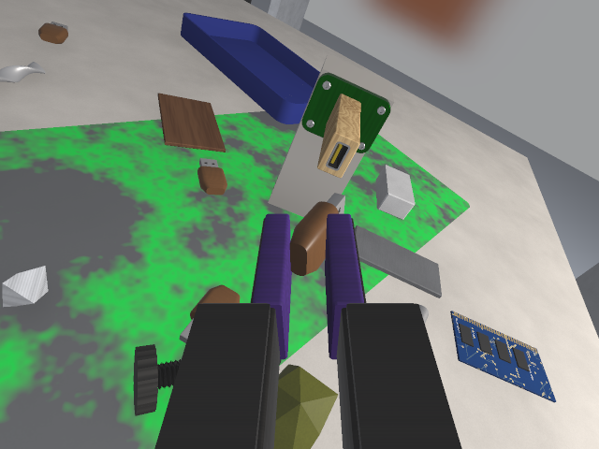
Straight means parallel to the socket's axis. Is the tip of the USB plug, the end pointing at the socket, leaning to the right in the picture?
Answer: Yes
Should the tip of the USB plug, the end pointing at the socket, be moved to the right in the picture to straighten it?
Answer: No
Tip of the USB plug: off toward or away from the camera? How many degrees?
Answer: Away, 3°
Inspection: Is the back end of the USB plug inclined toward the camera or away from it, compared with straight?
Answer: The back end is inclined 3° toward the camera.
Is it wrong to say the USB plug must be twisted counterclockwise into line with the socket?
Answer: Yes
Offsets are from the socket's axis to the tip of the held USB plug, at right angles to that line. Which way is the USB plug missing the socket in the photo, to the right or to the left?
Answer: It's missing it to the right.
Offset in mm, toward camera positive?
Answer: -1 mm
